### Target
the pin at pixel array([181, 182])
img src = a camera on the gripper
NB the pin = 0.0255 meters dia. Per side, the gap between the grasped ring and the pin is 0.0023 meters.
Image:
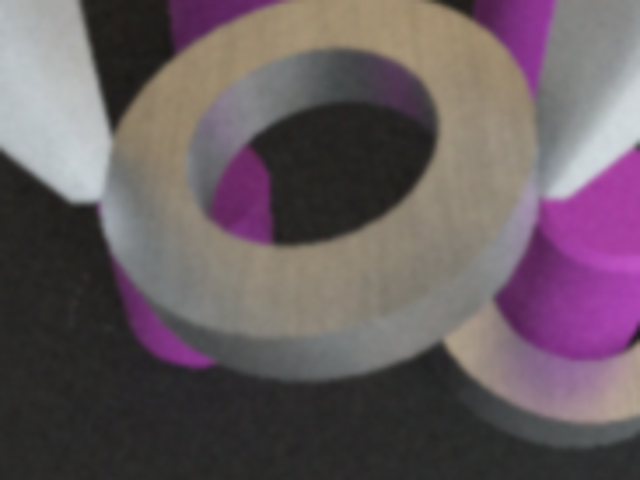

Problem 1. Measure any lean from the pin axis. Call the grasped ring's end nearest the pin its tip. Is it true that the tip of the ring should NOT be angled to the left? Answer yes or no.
no
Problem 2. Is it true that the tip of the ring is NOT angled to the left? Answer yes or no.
yes
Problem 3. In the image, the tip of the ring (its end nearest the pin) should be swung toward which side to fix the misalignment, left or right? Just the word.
left
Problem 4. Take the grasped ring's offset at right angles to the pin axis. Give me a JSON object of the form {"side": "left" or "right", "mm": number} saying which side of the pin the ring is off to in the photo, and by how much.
{"side": "right", "mm": 19}
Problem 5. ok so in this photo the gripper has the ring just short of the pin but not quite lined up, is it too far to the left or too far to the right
too far to the right
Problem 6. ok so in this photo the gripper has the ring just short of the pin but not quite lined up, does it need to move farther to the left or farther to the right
farther to the left
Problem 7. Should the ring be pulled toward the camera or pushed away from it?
pushed
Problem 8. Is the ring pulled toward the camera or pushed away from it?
pulled
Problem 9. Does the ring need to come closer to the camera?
No.
